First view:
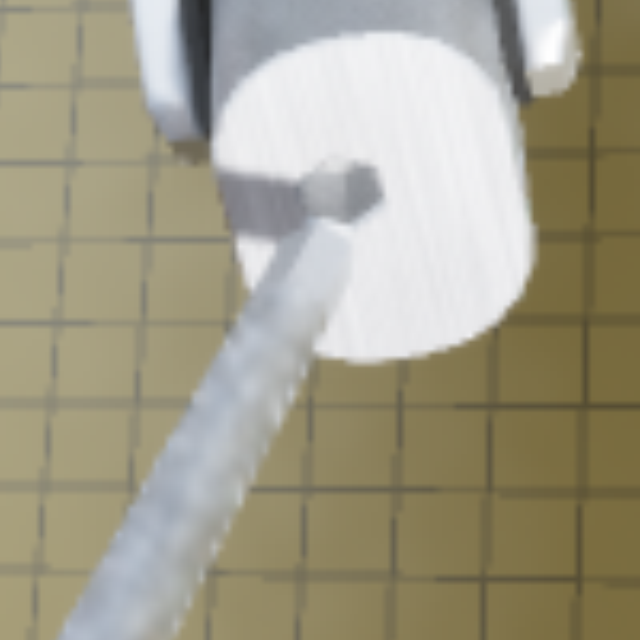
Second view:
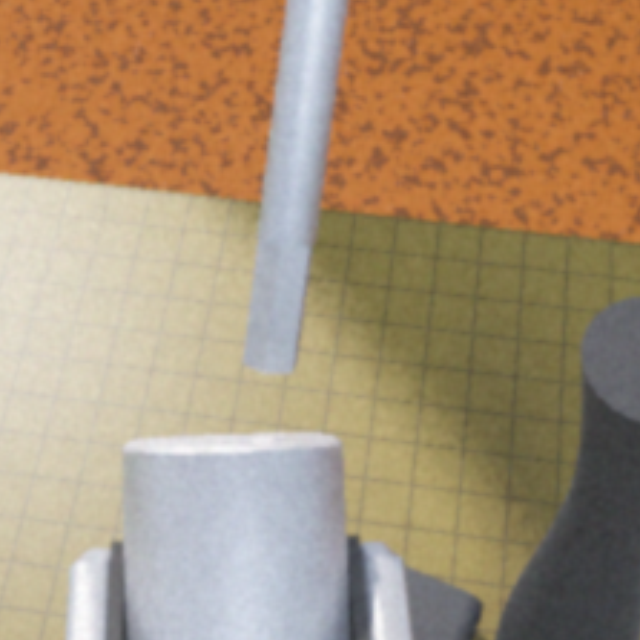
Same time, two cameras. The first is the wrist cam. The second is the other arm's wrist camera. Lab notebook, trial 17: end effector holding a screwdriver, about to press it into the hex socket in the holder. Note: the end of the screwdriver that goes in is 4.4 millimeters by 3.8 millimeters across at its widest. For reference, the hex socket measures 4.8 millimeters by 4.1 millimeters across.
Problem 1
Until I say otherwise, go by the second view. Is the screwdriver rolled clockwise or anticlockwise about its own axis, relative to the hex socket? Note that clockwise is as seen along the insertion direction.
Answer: clockwise

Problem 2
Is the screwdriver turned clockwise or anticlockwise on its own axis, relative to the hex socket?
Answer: clockwise

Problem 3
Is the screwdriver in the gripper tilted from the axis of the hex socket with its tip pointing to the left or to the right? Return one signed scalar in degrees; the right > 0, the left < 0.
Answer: -9

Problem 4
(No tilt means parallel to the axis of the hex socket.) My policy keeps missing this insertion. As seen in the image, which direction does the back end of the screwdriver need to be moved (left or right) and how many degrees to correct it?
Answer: Left, 9 degrees

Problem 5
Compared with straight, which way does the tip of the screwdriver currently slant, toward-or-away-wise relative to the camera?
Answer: Away from the camera

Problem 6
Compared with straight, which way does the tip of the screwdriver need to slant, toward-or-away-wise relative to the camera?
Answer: Toward the camera
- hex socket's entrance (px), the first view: (340, 195)
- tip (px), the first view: (318, 256)
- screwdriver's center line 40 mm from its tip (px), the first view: (155, 563)
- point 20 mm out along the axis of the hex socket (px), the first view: (353, 416)
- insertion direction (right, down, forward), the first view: [0.10, -0.62, 0.77]
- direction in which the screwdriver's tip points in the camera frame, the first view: [0.33, -0.39, 0.86]
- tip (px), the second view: (269, 366)
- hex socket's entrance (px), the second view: (253, 440)
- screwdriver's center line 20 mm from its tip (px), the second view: (303, 107)
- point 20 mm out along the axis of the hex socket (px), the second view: (244, 178)
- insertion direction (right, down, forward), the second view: [0.03, 0.99, -0.10]
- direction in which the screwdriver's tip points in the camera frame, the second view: [-0.12, 0.97, 0.20]
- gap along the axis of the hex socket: 6 mm
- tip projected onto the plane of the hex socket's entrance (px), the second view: (272, 440)
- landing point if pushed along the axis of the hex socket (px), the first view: (315, 199)

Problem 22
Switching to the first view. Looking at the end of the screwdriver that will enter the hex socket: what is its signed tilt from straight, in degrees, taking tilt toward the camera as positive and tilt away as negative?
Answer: -16°

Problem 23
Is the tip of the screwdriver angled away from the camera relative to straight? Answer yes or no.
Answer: yes

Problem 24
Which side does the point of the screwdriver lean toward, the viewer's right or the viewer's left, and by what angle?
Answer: The viewer's right, 11°

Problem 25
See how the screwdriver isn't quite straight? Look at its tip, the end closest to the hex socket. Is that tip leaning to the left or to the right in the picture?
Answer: Right
